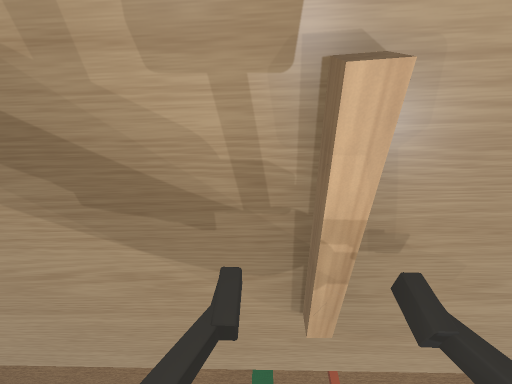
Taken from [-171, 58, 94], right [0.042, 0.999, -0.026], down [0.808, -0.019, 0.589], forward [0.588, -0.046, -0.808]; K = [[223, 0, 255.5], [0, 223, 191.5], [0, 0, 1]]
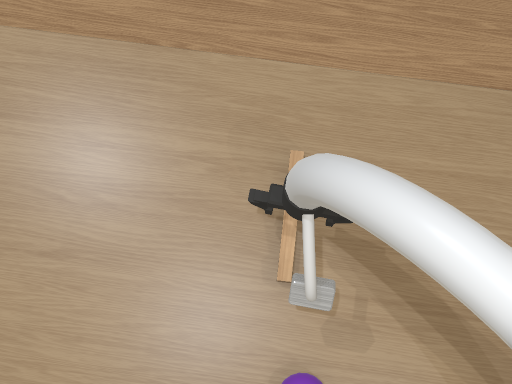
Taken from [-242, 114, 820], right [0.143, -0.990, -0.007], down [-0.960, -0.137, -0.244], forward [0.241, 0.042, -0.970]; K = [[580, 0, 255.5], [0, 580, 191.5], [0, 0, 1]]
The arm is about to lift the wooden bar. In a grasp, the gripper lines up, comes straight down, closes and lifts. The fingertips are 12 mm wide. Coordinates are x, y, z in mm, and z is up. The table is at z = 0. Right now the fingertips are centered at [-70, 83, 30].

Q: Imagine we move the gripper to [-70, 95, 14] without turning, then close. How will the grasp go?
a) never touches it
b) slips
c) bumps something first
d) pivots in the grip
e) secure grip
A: e

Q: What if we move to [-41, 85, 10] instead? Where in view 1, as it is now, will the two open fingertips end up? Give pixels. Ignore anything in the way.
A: [250, 274] and [367, 277]

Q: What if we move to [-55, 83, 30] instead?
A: [244, 292] and [385, 296]

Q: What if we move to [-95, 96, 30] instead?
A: [268, 241] and [445, 246]

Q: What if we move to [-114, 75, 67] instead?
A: [183, 306] and [493, 316]
